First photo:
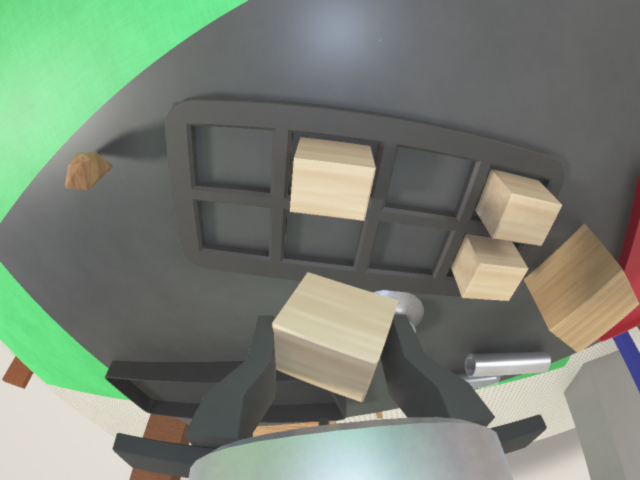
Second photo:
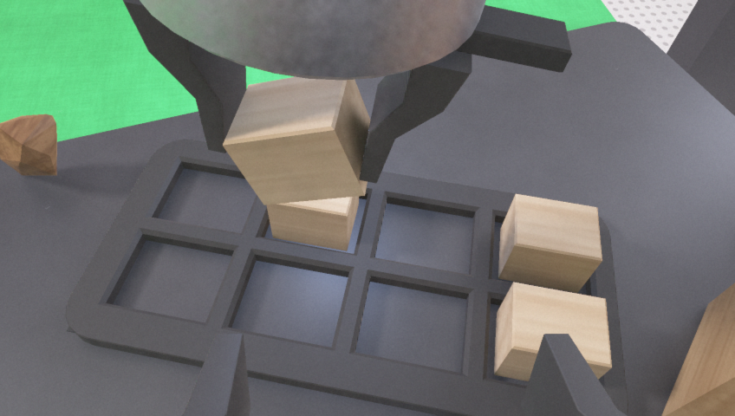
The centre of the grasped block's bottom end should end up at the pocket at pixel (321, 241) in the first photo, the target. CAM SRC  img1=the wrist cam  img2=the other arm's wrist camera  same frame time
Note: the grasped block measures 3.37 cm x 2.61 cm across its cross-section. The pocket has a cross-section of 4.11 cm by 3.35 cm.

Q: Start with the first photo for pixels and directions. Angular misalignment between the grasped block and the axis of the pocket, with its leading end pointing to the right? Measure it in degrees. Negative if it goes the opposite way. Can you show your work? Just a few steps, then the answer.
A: Leading end at (348, 310)
20 mm back along its center line: (328, 349)
If it were straight, that would be at (348, 354)
The difference has a component of 19.9 px to the left
At about 2.99 px/mm, that's 19.9 / 2.99 = 6.7 mm
Its tail end leans asin(6.7 / 20) = 20° that way, so its leading end points to the right
Final answer: 20

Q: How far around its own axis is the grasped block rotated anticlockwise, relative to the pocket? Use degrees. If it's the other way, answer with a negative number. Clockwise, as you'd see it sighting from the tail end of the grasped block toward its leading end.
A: 3

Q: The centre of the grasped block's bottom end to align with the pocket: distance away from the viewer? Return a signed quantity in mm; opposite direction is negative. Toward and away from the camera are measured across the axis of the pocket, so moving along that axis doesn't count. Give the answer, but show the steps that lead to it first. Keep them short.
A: The first photo: leading end at (348, 310), pocket at (321, 241)
The second photo: leading end at (321, 170), pocket at (290, 296)
Let g be the gap along the axis, d the offset away from the first photo's camera, and s the offset to the right in the first photo
s ≈ 12.7 mm
In the first photo it looks 24.8 mm out along the axis: 0.6 g + 0.8 d - 0.05 s = 24.8
In the second photo it looks 37.3 mm out along the axis: 0.46 g - 0.84 d - 0.28 s = 37.3
Solving: g = 62.0 mm, d = -14.7 mm
Final answer: 14.7

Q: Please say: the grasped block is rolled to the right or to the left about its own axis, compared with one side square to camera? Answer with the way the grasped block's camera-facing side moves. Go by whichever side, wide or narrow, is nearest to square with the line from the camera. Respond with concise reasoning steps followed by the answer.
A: Across its leading end, its midline runs from (309, 296) to (388, 323)
Square to the camera, that would run from (310, 291) to (386, 327)
So it's rolled about 10° to the left
Final answer: left

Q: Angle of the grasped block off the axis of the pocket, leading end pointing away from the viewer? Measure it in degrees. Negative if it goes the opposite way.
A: 3

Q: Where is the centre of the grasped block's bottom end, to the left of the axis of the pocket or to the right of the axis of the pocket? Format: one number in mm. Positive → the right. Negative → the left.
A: 12.7
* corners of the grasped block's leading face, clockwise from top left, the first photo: (310, 273), (396, 300), (382, 342), (307, 317)
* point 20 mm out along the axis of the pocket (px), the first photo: (320, 265)
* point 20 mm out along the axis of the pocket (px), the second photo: (286, 271)
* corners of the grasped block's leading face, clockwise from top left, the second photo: (285, 149), (374, 137), (363, 195), (267, 204)
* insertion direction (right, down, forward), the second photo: [-0.04, 0.59, 0.81]
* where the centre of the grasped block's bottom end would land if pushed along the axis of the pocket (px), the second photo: (326, 267)
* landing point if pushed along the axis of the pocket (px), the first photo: (346, 219)
